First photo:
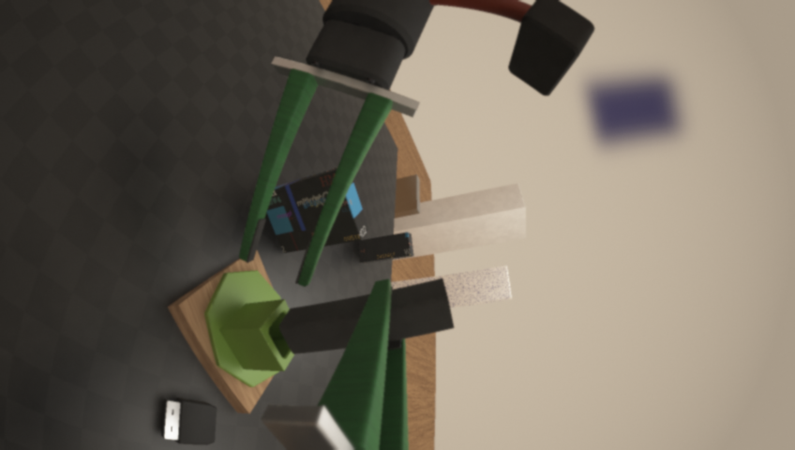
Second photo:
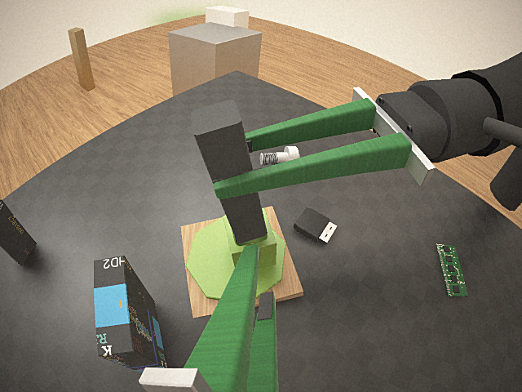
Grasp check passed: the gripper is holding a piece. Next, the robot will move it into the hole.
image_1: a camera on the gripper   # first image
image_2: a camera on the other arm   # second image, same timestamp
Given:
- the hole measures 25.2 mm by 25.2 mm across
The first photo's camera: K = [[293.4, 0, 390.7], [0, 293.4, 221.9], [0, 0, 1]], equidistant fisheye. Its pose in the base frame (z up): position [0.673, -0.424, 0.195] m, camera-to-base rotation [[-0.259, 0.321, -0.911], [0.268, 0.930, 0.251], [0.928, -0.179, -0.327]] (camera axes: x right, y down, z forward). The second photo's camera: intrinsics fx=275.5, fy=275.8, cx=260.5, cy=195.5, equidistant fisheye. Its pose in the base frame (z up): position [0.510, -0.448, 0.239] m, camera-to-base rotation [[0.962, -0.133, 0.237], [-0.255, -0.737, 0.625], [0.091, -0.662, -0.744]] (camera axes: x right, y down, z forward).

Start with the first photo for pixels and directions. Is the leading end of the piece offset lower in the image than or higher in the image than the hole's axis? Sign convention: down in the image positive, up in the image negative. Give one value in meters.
-0.002

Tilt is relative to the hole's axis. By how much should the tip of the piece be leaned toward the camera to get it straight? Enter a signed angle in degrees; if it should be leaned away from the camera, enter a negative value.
-6°

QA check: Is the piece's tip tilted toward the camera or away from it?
The tip is tilted 6° toward the camera.

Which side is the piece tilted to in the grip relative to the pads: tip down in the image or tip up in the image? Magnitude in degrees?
up, 1°

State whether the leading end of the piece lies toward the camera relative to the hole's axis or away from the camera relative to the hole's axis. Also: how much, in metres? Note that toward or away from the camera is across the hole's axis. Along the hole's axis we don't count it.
toward, 0.002 m
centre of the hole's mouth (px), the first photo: (284, 334)
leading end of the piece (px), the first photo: (292, 330)
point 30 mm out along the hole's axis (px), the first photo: (321, 332)
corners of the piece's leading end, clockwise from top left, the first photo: (291, 306), (304, 334), (293, 356), (278, 326)
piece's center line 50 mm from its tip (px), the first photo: (361, 320)
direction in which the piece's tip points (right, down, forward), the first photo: [-0.97, 0.24, 0.10]
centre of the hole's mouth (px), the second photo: (248, 229)
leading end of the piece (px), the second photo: (249, 226)
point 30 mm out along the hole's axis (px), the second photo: (246, 207)
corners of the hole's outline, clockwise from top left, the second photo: (230, 220), (259, 214), (267, 238), (237, 246)
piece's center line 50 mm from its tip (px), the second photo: (236, 185)
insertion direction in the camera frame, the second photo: [0.03, 0.64, 0.77]
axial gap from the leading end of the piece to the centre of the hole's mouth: 0.008 m
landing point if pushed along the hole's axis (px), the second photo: (249, 232)
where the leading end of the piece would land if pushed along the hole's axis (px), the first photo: (282, 331)
